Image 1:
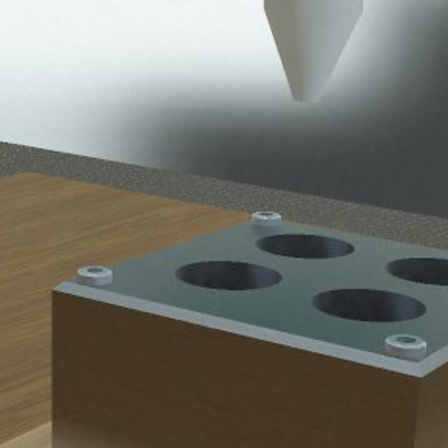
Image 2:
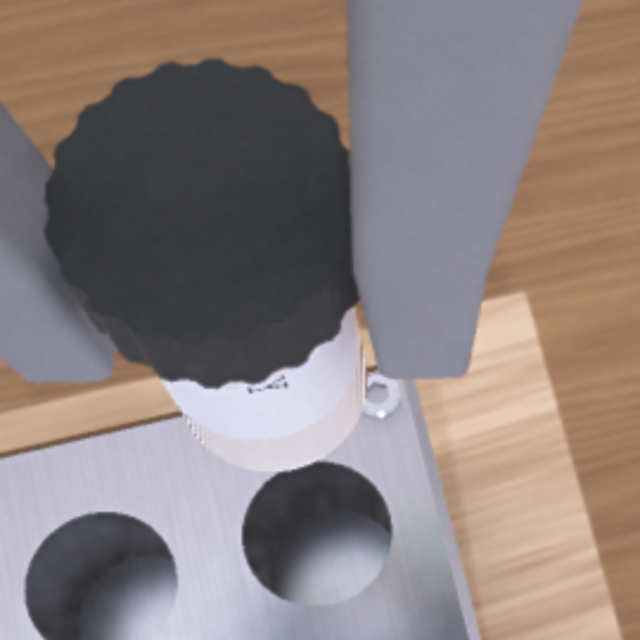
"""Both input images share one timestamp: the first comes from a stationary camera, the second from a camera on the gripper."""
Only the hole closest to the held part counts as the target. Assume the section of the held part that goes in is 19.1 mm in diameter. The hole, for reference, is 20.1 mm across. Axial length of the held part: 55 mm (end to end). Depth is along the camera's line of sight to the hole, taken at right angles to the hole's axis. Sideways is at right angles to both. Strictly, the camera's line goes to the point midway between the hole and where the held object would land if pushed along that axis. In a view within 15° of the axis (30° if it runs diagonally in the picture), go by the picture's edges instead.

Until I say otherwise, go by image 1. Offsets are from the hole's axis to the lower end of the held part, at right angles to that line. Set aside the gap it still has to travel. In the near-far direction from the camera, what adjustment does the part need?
Move it nearer the camera.
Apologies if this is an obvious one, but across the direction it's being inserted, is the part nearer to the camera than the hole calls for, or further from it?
further
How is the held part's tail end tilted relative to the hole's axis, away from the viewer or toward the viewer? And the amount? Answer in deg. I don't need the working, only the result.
away, 1 degree
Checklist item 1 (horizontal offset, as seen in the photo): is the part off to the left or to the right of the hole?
Left
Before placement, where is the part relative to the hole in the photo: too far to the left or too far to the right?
It's too far to the left.
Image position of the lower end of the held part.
(305, 100)
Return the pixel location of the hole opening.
(304, 246)
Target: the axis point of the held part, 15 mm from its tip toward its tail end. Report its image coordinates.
(311, 21)
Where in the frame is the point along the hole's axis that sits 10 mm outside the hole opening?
(308, 197)
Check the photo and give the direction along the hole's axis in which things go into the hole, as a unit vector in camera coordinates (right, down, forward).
[-0.03, 0.93, 0.37]
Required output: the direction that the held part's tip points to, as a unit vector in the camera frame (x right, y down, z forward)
[-0.04, 0.93, 0.36]
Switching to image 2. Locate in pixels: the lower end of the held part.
(295, 438)
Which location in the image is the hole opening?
(317, 532)
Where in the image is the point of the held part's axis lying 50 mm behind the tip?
(214, 229)
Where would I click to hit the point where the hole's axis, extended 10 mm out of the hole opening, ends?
(306, 512)
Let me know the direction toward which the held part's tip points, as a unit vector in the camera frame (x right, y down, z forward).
[-0.03, 0.24, 0.97]
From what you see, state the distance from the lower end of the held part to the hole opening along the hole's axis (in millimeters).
28.5 mm
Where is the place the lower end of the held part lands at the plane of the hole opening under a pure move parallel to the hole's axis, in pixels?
(325, 507)
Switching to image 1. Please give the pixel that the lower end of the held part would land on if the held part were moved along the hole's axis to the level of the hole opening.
(296, 241)
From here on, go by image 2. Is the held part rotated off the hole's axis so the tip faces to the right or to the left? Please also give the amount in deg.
left, 1 degree
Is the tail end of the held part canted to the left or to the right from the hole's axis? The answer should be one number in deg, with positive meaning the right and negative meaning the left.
1
